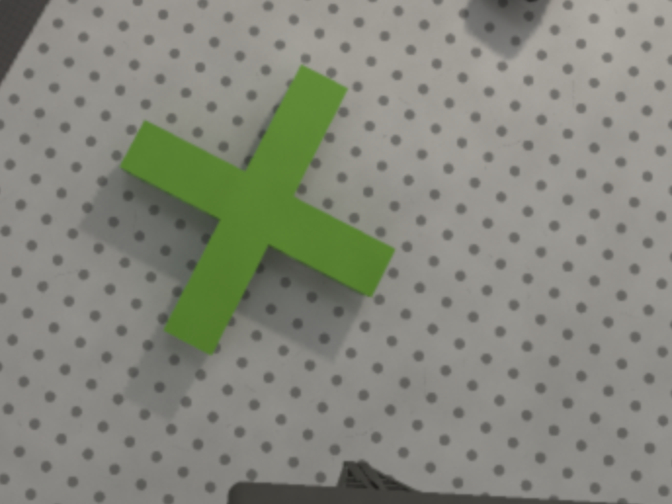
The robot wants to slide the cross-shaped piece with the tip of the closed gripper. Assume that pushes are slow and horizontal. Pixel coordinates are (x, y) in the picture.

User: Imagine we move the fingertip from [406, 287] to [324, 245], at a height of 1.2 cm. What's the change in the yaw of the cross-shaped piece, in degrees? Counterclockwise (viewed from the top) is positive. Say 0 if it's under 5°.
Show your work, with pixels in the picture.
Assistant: In the picture, it goes mostly left.
The center of mass is at [255, 209].
The push's line passes through the center of mass.
Pushing left, through the center of mass, slides it with almost no turn.
Answer: 0
